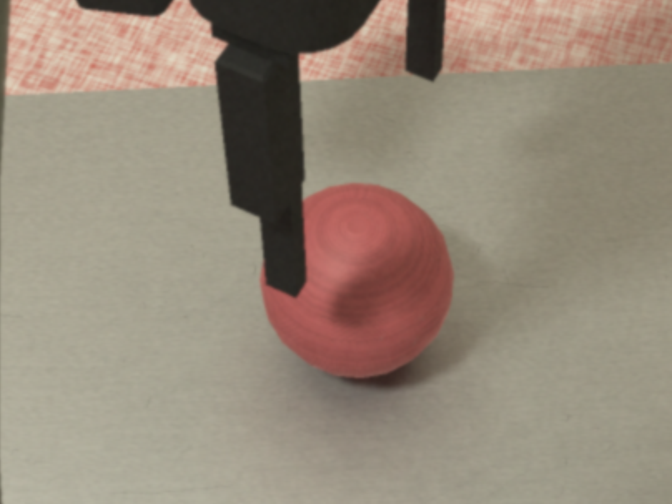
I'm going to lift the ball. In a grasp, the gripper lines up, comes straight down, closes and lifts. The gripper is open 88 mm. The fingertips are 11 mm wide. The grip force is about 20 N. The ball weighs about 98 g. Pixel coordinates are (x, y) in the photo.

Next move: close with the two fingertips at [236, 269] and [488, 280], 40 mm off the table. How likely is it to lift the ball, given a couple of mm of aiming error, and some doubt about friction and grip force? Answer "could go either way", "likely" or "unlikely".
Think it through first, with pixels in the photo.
Way in: clear.
The fingers overlap it by 28 mm from their tips.
Width at the pads: 65 mm
Once gripped, the pads press on it about 10° from head-on.
Weight: about 98 g
Center of mass: [357, 279], 2 mm horizontally from the middle of where it's gripped
The pads can hold that.
Answer: likely
